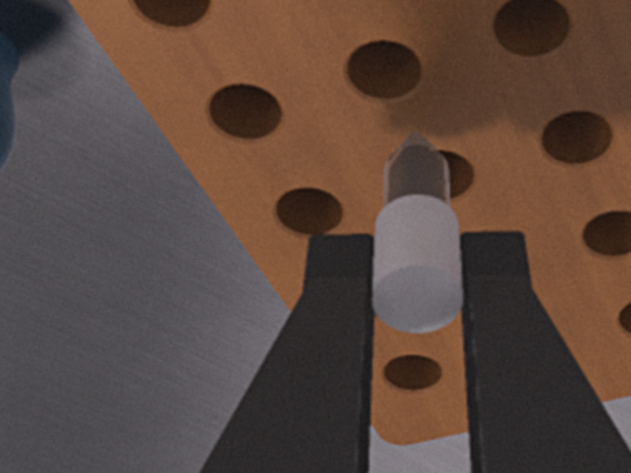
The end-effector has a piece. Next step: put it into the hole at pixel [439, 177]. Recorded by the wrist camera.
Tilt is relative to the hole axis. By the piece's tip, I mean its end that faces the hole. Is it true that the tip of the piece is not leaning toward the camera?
Yes

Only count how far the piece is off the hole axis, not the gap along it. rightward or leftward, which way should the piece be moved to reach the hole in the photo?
rightward

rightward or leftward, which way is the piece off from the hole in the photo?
leftward

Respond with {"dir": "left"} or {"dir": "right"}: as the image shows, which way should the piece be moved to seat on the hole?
{"dir": "right"}

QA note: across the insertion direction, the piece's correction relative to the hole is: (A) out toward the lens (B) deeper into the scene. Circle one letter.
B

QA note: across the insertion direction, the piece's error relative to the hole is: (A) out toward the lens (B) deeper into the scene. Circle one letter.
A

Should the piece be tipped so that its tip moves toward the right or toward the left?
Its tip should move toward the right.
